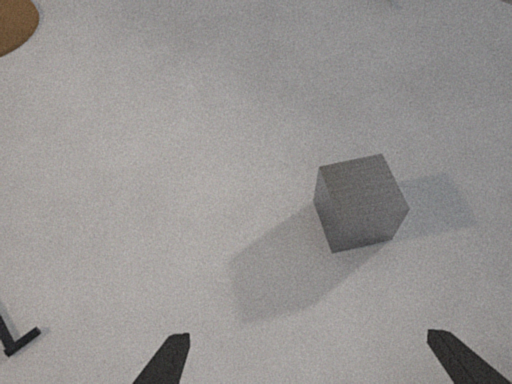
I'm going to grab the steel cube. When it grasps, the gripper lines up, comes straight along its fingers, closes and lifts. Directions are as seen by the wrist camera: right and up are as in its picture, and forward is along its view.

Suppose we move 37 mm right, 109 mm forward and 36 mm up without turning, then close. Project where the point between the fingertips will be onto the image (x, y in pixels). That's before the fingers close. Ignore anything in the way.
(350, 196)

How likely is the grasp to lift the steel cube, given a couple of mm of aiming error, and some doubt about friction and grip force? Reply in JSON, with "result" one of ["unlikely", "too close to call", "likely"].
{"result": "likely"}

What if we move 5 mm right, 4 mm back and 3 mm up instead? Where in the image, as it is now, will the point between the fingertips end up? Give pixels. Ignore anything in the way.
(326, 332)

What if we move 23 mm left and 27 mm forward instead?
(228, 307)

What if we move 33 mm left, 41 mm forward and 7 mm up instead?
(203, 277)

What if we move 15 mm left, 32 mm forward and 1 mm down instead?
(252, 308)
